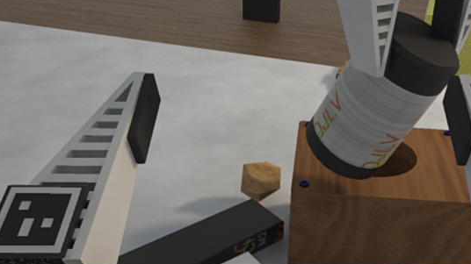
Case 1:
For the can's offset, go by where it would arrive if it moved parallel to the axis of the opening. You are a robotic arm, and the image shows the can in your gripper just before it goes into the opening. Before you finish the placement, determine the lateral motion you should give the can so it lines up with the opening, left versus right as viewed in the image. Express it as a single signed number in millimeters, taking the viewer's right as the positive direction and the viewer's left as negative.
+13.7 mm

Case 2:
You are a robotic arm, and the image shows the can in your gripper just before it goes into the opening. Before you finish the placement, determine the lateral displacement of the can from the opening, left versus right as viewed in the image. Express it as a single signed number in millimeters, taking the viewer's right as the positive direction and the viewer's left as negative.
-13.7 mm

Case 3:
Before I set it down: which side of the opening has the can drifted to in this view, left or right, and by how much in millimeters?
Left, 13.7 millimeters

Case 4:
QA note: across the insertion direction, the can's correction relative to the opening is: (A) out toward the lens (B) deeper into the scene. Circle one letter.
B

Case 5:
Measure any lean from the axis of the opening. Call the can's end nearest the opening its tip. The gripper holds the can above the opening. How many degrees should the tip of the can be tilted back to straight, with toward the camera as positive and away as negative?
+12°

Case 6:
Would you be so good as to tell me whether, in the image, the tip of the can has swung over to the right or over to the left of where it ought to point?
It has swung 25° over to the left.

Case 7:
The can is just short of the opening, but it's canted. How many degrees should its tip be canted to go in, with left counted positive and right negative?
-25°
